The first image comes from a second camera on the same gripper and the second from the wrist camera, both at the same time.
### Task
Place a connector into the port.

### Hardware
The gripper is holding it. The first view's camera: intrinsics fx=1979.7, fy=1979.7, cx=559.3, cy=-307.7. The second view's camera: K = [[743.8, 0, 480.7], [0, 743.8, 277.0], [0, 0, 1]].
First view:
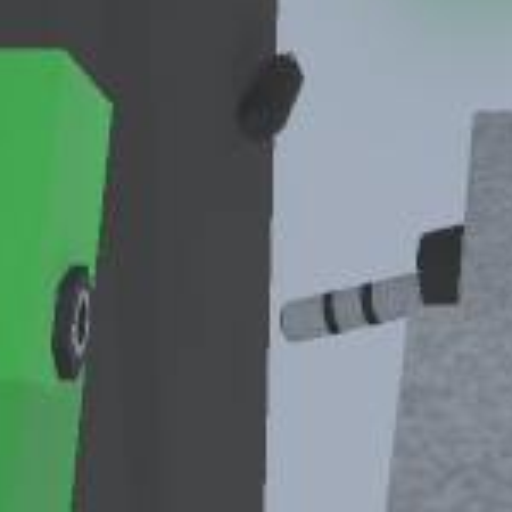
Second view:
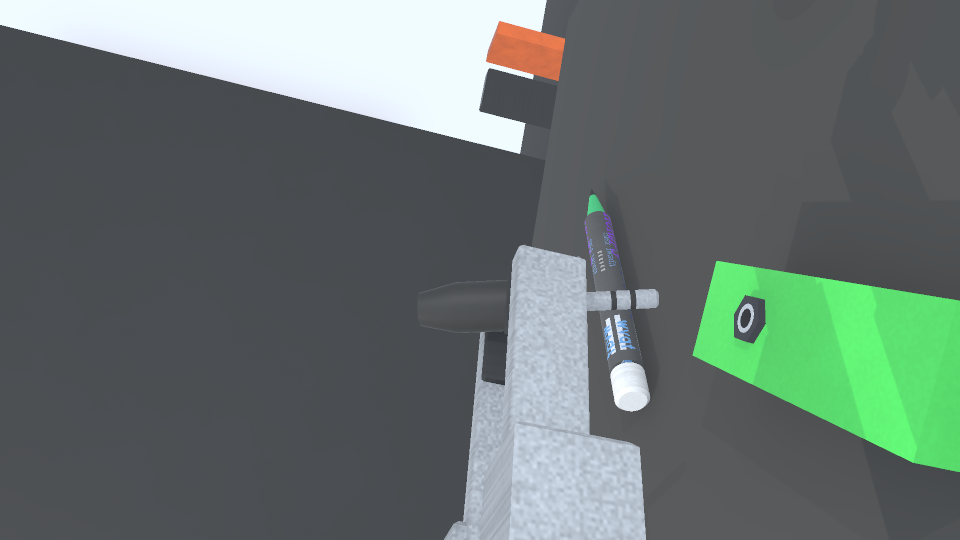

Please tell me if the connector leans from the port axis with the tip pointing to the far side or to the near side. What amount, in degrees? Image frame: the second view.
12° to the near side
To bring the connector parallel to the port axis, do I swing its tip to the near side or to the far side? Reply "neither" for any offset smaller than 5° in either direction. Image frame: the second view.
Far side
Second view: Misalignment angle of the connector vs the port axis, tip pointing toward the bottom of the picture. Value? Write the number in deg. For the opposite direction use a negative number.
-16
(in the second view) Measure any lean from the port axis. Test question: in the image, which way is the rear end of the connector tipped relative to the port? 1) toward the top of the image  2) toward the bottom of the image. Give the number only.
2
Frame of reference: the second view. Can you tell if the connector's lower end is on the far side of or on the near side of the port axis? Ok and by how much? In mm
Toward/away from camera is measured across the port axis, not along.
0.1 mm to the far side
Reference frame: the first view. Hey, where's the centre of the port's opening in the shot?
(81, 322)
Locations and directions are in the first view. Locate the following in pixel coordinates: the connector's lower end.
(285, 323)
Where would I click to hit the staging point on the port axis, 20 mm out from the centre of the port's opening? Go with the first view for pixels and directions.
(312, 325)
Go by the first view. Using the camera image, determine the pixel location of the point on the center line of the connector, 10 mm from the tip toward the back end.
(393, 298)
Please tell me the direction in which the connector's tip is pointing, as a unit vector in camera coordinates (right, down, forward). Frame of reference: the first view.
[-0.95, 0.27, 0.17]
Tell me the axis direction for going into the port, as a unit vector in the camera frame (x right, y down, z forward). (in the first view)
[-1.00, -0.01, -0.01]
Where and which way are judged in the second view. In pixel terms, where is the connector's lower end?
(658, 298)
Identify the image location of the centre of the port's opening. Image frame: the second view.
(745, 318)
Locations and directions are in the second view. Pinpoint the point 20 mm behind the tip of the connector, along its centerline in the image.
(549, 303)
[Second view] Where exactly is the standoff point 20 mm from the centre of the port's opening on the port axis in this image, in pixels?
(645, 295)
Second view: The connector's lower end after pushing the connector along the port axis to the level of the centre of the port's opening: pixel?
(745, 318)
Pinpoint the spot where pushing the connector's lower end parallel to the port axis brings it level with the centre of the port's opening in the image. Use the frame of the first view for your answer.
(81, 321)
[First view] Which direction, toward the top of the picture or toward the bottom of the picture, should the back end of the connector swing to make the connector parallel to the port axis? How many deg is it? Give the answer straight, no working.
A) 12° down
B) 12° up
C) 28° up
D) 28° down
A
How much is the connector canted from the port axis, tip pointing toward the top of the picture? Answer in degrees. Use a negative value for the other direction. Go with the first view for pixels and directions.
-12
